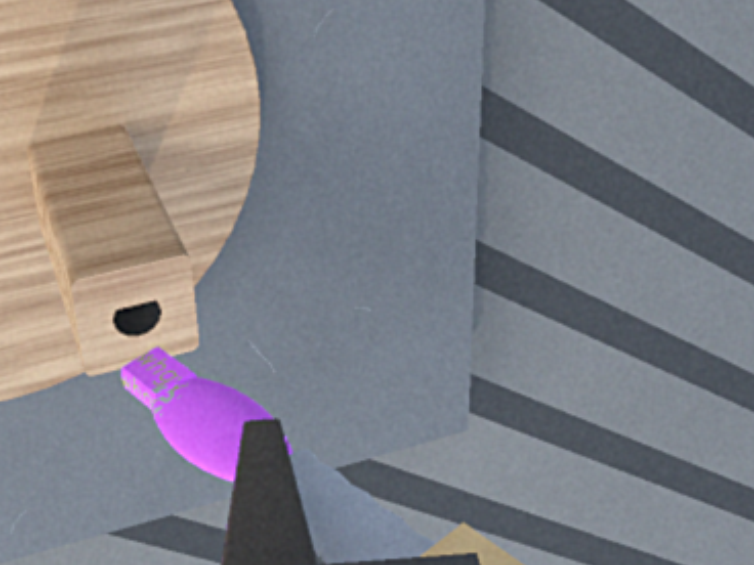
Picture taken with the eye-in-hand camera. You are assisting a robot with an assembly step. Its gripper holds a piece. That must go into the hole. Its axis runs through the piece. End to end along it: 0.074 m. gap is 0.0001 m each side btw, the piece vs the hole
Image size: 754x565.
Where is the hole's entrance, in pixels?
(137, 316)
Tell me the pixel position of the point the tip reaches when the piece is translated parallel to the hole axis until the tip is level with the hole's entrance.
(124, 318)
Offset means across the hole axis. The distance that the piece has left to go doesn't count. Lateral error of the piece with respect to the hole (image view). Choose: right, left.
Left
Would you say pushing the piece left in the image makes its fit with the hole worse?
Yes
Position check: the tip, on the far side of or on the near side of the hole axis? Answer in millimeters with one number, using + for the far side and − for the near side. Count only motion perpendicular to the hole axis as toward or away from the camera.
-0.6
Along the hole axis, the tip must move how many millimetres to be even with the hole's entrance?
11.8 mm
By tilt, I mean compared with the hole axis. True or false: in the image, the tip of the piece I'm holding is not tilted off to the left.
False
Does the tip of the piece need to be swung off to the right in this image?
Yes.
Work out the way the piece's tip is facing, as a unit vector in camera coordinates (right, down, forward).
[-0.56, -0.22, 0.80]
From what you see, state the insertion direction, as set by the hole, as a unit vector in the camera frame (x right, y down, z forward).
[-0.29, -0.43, 0.85]
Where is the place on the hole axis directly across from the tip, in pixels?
(156, 365)
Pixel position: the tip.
(142, 367)
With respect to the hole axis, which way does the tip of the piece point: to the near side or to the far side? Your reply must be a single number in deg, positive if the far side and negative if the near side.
5
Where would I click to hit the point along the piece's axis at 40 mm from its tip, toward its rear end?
(323, 509)
